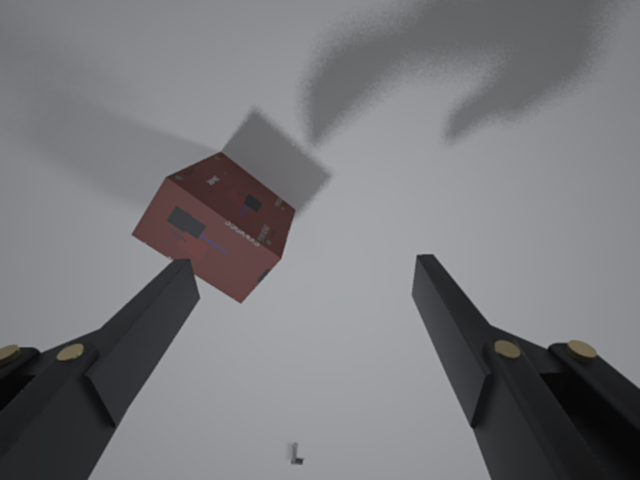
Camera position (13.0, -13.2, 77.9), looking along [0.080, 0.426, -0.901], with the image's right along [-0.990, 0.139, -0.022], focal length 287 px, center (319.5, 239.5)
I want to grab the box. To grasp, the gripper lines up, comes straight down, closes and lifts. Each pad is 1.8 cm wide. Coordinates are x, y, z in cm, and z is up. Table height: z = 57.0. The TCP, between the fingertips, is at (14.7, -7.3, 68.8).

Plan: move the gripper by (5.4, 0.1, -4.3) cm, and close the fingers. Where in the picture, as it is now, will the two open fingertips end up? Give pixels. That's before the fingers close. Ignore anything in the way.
(133, 246) and (287, 243)

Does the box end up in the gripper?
Yes.

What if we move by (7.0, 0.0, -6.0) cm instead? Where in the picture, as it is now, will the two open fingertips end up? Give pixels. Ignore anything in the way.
(125, 235) and (264, 232)

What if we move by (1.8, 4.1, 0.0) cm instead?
(188, 360) and (373, 358)

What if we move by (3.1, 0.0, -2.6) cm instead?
(154, 256) and (329, 252)

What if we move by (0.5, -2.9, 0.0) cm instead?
(155, 211) and (398, 205)

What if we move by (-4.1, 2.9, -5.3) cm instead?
(316, 262) and (460, 260)

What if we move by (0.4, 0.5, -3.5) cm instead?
(219, 250) and (385, 247)

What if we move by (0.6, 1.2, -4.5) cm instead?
(226, 252) and (380, 249)
